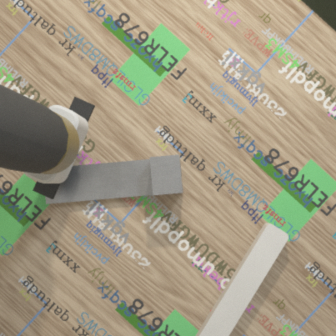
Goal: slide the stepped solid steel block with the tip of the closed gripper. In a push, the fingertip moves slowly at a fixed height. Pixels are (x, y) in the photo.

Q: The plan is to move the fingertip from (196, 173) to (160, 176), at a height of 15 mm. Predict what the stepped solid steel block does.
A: It slides along with almost no turn.
